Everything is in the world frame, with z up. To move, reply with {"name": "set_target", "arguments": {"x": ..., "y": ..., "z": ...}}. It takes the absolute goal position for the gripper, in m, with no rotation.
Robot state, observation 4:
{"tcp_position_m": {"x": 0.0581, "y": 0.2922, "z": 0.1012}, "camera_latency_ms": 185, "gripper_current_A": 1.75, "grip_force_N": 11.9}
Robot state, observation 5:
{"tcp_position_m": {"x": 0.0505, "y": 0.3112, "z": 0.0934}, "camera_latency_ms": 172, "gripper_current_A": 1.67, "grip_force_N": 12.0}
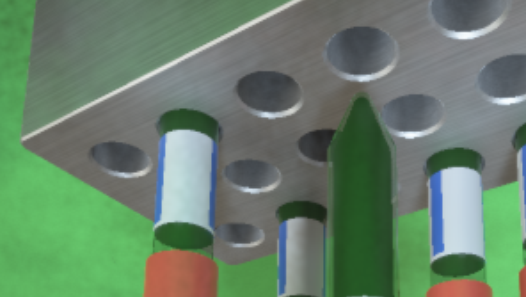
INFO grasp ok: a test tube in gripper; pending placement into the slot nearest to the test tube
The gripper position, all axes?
{"x": 0.0505, "y": 0.3112, "z": 0.0934}
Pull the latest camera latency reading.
172 ms
